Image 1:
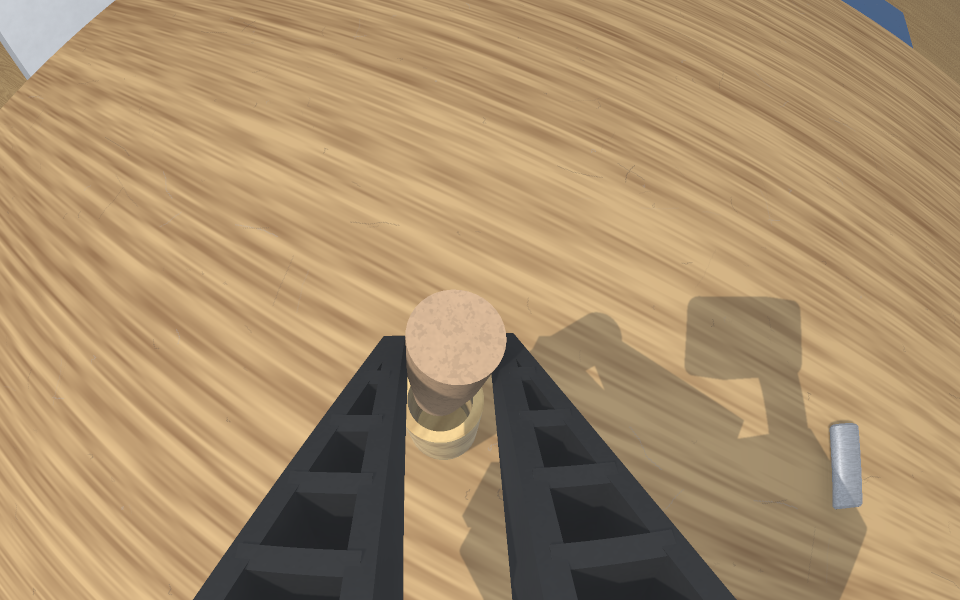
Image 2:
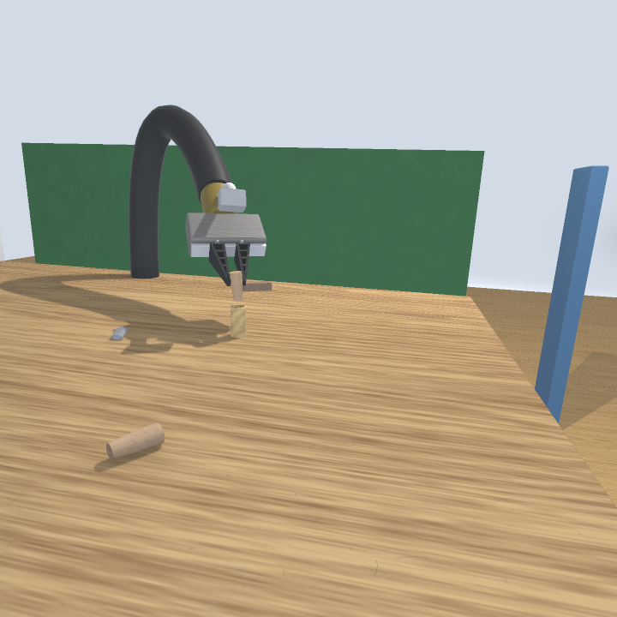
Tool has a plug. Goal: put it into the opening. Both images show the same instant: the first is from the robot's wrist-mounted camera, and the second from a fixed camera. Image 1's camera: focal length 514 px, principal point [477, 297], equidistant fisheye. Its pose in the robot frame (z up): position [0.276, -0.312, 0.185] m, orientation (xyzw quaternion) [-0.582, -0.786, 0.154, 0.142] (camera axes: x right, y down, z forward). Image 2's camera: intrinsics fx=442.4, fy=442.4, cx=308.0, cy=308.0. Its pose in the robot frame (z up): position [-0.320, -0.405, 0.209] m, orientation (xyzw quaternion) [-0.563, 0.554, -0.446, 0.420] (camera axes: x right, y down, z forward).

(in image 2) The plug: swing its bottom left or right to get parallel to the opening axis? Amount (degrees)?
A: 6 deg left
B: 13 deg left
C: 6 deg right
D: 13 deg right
A
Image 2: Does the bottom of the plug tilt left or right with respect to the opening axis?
Right
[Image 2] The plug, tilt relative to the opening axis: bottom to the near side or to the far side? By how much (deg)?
Far side, 1 deg
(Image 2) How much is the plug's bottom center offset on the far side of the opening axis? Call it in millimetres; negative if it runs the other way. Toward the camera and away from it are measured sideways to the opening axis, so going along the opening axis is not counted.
0.0
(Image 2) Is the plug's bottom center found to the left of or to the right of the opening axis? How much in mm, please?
Right, 0.1 mm
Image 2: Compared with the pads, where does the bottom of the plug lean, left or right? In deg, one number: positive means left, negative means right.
-6
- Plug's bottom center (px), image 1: [439, 390]
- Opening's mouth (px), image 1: [440, 399]
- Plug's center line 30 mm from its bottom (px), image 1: [451, 350]
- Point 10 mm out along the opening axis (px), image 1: [439, 389]
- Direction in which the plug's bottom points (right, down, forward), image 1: [-0.14, 0.40, 0.90]
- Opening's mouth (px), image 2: [238, 306]
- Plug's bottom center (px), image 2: [238, 299]
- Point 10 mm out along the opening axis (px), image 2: [238, 298]
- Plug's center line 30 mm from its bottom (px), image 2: [236, 277]
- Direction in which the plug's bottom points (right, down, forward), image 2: [0.06, 0.96, 0.28]
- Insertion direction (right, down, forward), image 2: [-0.04, 0.97, 0.25]
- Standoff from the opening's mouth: 8.6 mm
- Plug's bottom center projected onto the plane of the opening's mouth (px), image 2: [238, 306]
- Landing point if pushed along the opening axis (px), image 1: [439, 399]
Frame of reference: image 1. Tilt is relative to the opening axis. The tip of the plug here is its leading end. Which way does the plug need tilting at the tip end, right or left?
Right
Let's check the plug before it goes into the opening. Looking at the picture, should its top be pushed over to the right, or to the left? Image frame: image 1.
Left
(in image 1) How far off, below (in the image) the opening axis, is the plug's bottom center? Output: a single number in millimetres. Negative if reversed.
0.0
